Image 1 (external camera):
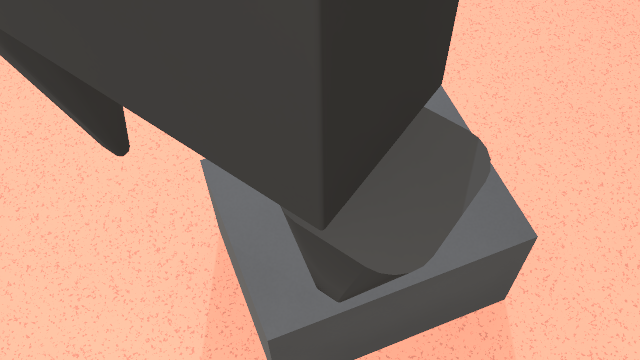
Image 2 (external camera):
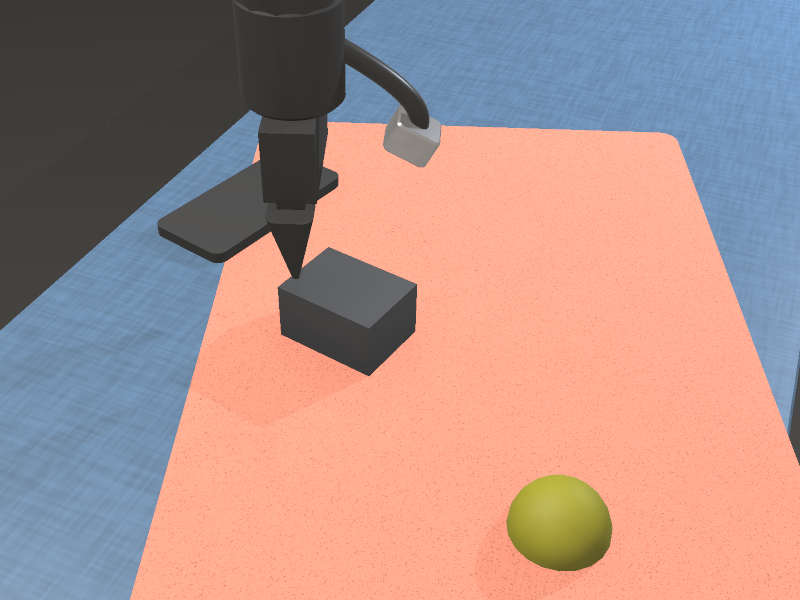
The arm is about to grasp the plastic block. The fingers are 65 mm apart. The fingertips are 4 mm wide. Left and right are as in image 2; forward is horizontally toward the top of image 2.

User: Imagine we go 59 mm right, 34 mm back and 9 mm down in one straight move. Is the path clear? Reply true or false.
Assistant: true
